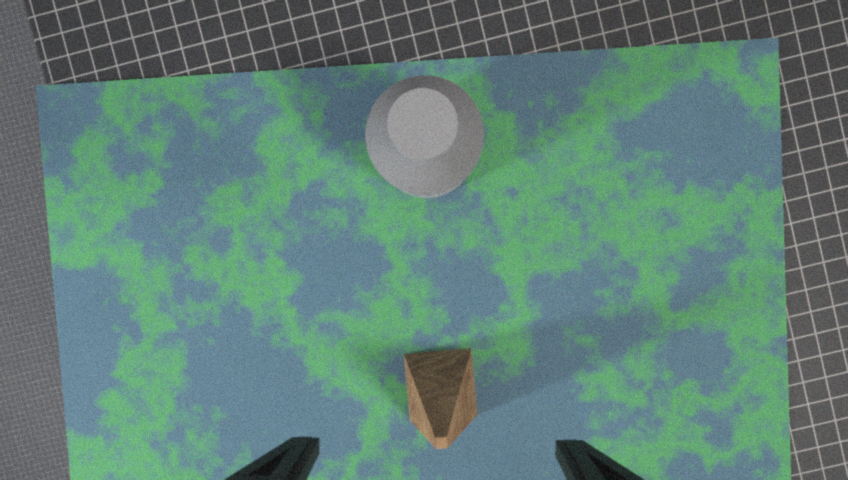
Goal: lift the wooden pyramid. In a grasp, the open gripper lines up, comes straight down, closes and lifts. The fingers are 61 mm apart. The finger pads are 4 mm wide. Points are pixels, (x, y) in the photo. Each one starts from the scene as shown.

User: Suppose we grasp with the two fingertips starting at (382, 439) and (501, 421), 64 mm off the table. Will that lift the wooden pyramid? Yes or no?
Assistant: Yes

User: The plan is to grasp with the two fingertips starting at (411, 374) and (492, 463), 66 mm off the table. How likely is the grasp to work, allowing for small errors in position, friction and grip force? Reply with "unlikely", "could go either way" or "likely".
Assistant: unlikely

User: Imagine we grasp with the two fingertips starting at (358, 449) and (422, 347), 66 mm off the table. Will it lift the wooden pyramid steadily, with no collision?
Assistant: No
